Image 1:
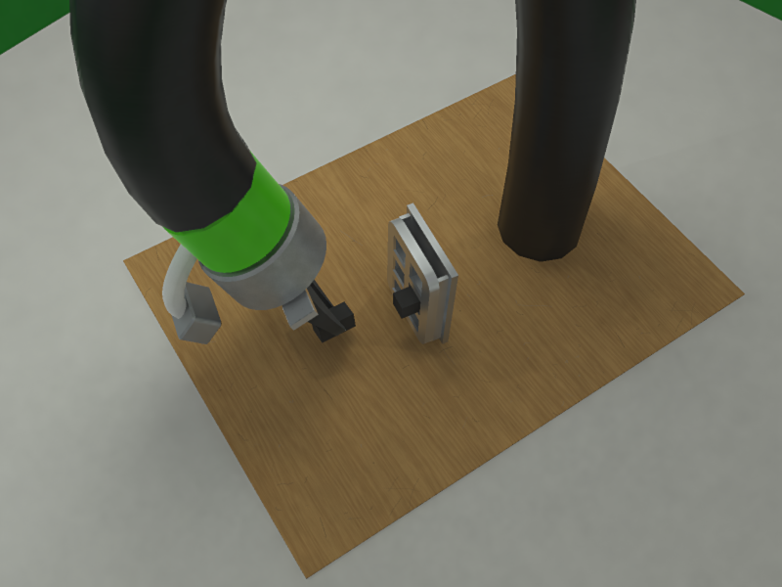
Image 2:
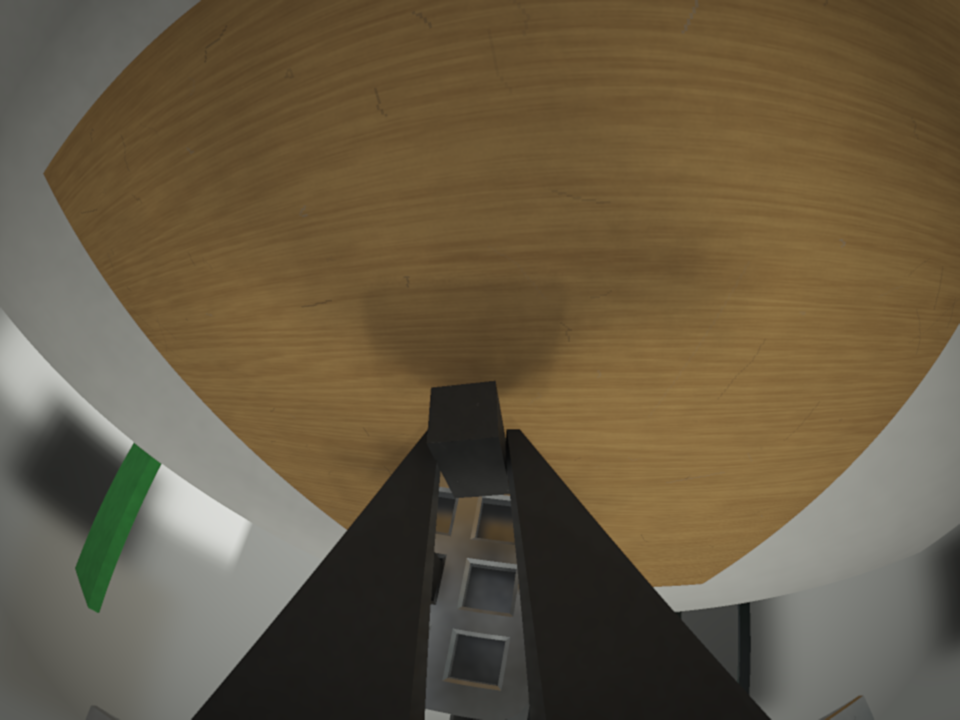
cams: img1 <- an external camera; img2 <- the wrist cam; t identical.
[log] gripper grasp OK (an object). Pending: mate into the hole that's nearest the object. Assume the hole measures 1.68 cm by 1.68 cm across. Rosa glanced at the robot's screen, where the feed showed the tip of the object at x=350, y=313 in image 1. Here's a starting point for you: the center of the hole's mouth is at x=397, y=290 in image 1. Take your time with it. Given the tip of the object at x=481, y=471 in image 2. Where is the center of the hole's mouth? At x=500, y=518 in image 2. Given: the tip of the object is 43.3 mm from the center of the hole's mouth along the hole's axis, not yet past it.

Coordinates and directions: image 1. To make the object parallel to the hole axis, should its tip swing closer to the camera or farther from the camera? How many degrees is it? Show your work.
If it were straight, the object would be seen about 79° from end-on
It's seen about 77° from end-on
Its back end leans 79 - 77 = 2° closer to the camera, so its tip points farther from the camera
So: Closer, 2°
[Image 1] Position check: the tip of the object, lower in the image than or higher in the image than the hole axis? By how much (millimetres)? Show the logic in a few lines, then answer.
Tip at x=350, y=313, hole at x=397, y=290
Gap along the axis ≈ 43.3 mm
Pushed straight in, it lands at x=400, y=293
Its miss has a component of 3.6 px down in the image
Scale that way ≈ 1.26 px/mm
Offset = 3.6 / 1.26 = 2.9 mm
So: Lower, 2.9 mm
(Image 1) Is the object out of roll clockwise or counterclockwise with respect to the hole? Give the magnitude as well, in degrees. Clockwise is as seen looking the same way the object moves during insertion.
Counterclockwise, 11°
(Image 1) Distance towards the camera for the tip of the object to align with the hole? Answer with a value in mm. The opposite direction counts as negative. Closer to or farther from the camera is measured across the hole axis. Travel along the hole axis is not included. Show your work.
Image 1: tip at x=350, y=313, hole at x=397, y=290
Image 2: tip at x=481, y=471, hole at x=500, y=518
Let g be the gap along the axis, d the offset away from image 1's camera, and s the offset downward in image 1
s ≈ 2.9 mm
In image 1 it looks 41.0 mm out along the axis: 0.97 g + 0.25 d = 41.0
In image 2 it looks 13.4 mm out along the axis: 0.33 g + 0.73 d + 0.6 s = 13.4
Solving: g = 43.2 mm, d = -3.5 mm
So: -3.5
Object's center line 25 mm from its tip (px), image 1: x=321, y=327
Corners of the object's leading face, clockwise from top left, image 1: x=344, y=301, x=353, y=313, x=355, y=326, x=346, y=313
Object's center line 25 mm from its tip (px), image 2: x=466, y=422
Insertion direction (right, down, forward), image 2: [0.06, 0.67, 0.74]
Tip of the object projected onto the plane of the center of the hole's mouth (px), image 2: x=488, y=521
